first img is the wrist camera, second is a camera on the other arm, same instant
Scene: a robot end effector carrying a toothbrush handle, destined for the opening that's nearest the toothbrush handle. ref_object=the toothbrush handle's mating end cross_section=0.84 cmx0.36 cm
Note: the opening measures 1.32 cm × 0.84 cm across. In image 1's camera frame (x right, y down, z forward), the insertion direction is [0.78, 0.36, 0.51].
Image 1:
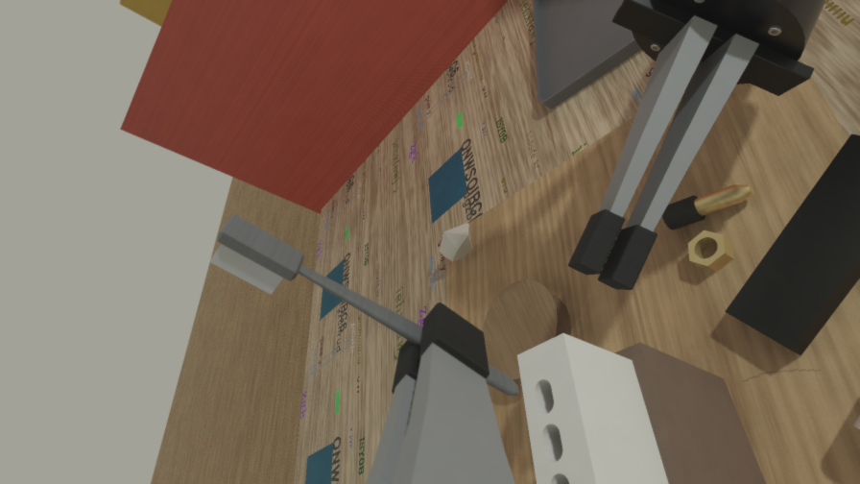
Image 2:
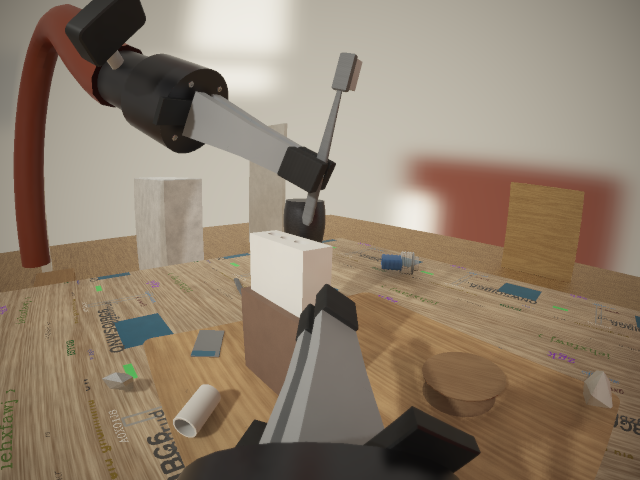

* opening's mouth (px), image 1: [544, 396]
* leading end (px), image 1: [516, 390]
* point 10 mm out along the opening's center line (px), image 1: [526, 391]
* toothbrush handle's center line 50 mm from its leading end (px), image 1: [408, 329]
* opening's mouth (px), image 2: [301, 242]
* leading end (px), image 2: [306, 224]
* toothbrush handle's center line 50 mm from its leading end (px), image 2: [323, 153]
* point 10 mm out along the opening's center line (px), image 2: [302, 228]
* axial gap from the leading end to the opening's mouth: 12.4 mm
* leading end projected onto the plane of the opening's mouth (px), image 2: [305, 242]
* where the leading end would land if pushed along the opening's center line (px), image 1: [538, 396]

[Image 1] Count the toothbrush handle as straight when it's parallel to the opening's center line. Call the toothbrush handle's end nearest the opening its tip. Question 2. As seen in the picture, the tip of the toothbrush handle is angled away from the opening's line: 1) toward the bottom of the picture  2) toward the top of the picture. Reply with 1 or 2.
1

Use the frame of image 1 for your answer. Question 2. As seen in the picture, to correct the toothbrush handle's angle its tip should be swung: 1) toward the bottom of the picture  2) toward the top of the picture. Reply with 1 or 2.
2

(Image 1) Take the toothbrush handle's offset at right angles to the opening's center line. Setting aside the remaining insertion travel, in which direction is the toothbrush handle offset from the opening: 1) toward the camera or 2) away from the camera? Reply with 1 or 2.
2

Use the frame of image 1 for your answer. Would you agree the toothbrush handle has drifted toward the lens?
No

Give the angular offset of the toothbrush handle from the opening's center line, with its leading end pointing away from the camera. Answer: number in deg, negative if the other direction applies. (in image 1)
-10

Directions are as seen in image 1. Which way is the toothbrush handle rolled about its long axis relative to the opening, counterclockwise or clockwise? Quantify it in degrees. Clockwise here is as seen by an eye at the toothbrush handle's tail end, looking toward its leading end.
counterclockwise, 16°

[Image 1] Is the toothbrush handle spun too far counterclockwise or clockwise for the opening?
Counterclockwise

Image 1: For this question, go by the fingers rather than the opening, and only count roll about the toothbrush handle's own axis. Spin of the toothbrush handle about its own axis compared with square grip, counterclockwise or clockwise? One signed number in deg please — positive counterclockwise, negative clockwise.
-11

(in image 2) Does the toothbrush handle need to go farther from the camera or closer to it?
Closer to the camera, by 1.0 mm.

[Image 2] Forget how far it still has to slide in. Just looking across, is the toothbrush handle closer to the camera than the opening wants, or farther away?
farther away
